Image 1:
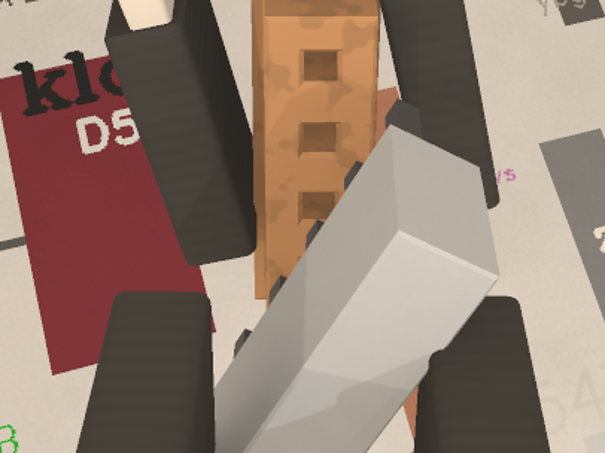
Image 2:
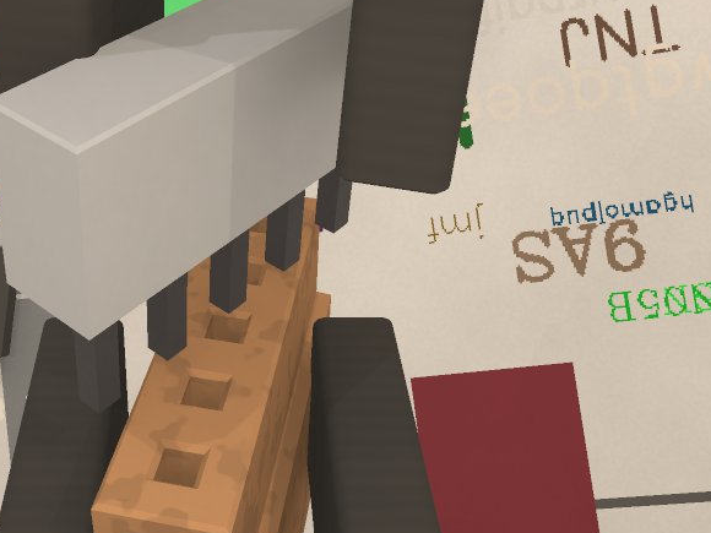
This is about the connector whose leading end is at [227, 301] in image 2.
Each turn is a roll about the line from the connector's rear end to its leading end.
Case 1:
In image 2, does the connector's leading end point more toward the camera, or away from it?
away

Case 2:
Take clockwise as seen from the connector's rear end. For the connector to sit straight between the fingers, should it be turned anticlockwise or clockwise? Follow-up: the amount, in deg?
anticlockwise, 28 degrees
